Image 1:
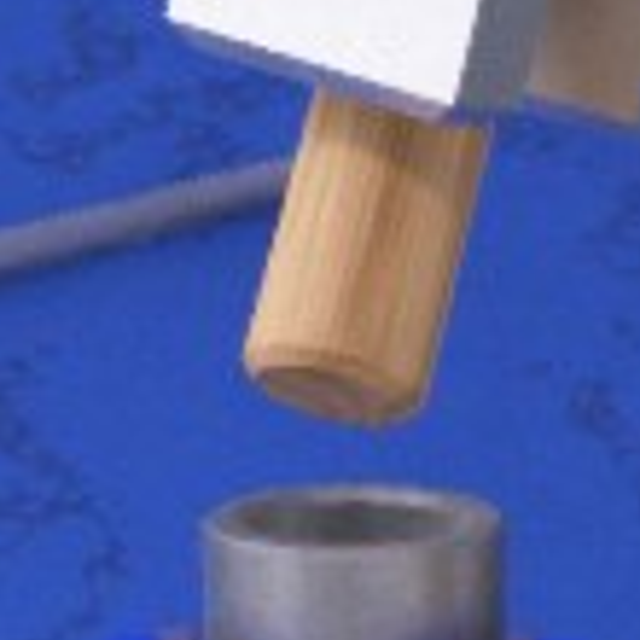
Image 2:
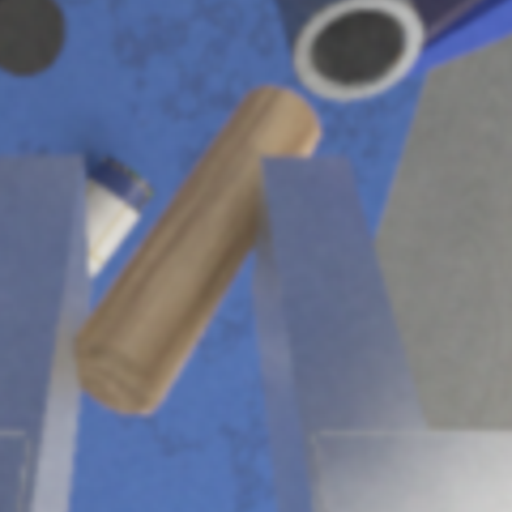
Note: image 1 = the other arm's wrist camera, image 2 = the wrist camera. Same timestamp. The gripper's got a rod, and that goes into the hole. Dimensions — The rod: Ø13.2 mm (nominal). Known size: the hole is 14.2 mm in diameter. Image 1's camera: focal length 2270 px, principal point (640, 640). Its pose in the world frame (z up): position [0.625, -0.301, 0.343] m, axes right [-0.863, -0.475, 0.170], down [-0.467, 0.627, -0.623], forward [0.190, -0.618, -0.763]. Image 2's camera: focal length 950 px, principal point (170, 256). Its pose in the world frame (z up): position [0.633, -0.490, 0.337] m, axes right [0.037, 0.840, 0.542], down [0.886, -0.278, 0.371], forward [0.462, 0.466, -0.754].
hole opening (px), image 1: (355, 515)
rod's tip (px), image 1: (330, 396)
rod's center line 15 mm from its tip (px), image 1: (380, 206)
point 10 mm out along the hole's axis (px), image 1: (352, 364)
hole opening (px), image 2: (357, 50)
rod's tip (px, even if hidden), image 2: (281, 117)
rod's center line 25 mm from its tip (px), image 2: (212, 222)
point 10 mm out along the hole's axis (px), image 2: (371, 93)
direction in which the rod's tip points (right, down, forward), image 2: [0.45, -0.67, 0.59]
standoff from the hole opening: 0.0053 m
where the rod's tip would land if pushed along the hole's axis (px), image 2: (276, 95)
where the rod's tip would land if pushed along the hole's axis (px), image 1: (331, 470)

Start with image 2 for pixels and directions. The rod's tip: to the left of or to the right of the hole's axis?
left

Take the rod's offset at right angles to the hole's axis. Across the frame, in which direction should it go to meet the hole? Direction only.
right

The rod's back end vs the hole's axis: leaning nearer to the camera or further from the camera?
nearer

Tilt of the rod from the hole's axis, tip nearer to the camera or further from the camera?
further

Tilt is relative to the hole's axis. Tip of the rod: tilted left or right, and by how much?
Right by 30°

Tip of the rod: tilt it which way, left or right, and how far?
30° to the left

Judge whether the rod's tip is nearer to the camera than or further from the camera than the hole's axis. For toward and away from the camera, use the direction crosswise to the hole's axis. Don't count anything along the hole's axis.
further

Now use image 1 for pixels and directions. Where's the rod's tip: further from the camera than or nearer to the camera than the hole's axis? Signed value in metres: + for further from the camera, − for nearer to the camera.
0.0142

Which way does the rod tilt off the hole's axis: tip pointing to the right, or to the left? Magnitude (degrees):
left, 15°

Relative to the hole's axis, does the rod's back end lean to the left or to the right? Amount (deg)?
right, 15°
